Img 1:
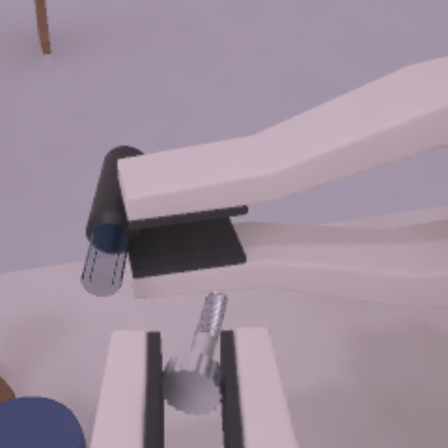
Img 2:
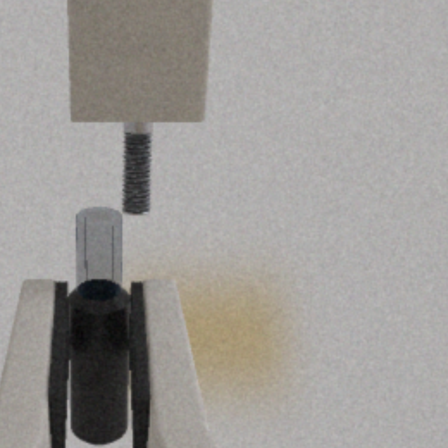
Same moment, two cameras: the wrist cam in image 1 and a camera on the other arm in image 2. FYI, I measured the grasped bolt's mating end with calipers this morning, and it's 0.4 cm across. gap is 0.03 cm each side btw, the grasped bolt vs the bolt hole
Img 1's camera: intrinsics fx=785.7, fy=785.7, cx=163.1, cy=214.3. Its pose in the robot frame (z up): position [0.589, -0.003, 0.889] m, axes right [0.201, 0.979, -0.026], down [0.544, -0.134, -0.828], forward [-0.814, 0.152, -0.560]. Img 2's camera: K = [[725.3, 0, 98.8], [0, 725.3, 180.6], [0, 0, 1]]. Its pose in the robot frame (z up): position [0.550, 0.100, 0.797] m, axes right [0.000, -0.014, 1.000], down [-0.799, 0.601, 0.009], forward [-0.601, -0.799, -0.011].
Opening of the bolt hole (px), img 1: (101, 281)
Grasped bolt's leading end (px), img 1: (217, 299)
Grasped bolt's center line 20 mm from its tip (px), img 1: (193, 381)
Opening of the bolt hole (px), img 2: (99, 216)
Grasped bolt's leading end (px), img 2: (136, 212)
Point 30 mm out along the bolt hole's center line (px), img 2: (99, 35)
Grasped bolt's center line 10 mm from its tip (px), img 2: (137, 137)
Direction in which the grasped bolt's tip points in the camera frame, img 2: [-0.01, 0.98, 0.20]
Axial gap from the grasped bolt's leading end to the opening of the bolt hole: 10 mm
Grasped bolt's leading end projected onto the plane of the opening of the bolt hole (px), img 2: (134, 281)
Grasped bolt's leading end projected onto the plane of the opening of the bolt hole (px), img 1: (217, 262)
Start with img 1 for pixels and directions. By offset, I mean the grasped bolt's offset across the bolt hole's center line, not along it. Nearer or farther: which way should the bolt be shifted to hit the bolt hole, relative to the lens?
Farther
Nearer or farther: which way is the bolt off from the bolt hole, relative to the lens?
Nearer
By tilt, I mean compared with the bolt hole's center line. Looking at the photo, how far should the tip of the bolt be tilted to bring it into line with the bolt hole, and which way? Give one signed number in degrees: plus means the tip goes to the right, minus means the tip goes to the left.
-10°
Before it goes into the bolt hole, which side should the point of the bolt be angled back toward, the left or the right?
It should be angled back toward the left.
